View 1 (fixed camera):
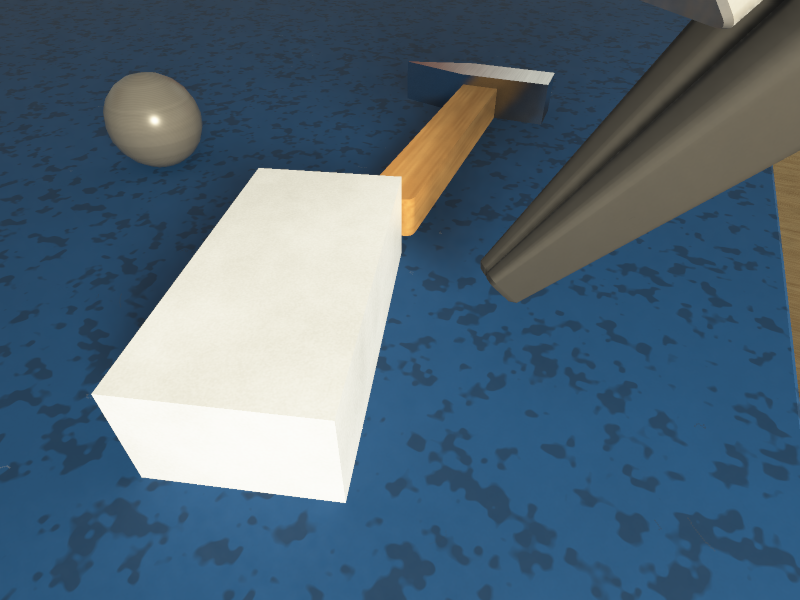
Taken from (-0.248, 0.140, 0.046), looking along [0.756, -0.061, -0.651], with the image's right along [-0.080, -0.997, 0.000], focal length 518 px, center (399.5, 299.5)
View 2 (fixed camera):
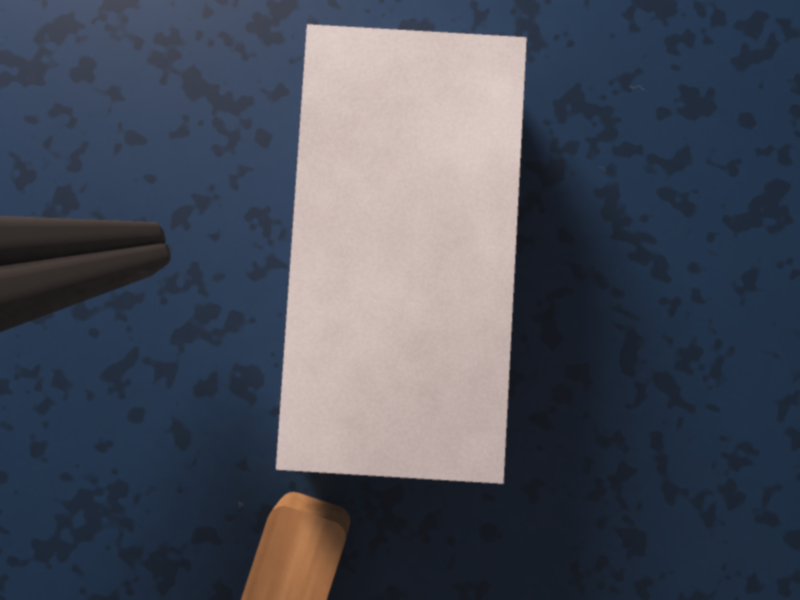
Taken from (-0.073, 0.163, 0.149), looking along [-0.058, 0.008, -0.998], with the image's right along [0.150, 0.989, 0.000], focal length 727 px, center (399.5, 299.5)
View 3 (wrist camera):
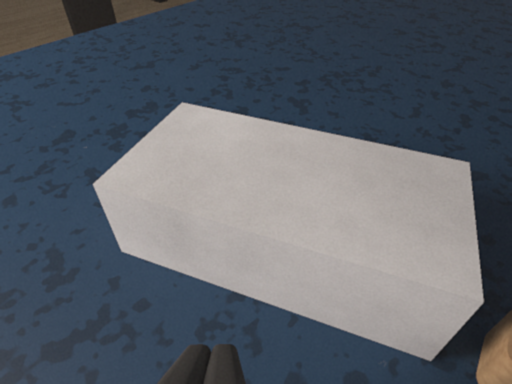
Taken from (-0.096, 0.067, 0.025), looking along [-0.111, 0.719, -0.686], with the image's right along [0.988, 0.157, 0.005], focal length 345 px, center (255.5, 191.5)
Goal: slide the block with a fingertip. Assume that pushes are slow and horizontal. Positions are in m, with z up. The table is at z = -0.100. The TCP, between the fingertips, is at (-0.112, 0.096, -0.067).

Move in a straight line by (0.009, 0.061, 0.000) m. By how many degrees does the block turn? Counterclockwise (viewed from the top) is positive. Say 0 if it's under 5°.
0

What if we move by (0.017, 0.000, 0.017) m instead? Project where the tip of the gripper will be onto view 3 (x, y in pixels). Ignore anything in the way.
(282, 357)

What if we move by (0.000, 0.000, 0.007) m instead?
(209, 362)

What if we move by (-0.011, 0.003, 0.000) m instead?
(174, 354)
